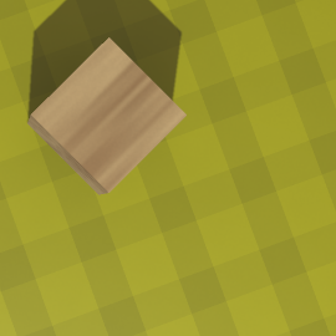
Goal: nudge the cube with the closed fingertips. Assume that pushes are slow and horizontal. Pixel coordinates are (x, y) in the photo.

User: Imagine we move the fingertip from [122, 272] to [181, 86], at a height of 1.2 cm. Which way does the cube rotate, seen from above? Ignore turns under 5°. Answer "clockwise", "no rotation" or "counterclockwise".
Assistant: counterclockwise
